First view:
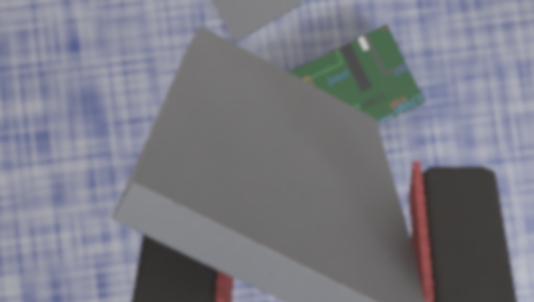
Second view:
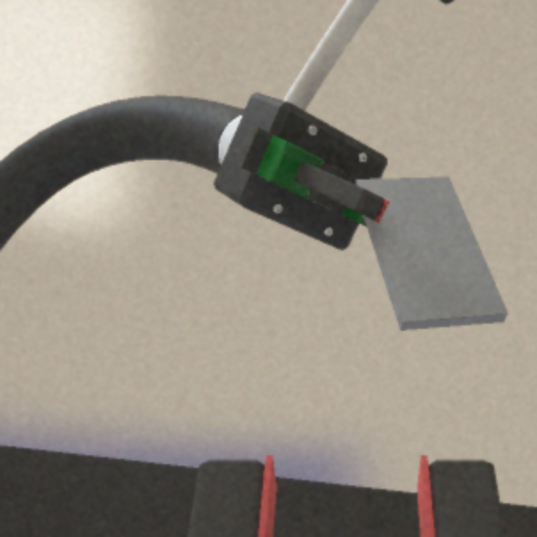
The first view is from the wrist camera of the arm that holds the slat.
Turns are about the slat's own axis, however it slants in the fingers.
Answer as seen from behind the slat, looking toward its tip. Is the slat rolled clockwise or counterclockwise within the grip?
clockwise
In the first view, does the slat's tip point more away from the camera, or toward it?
away
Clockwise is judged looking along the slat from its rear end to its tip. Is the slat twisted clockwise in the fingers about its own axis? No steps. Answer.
yes
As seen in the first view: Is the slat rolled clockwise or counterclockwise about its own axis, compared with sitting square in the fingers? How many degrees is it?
clockwise, 30 deg
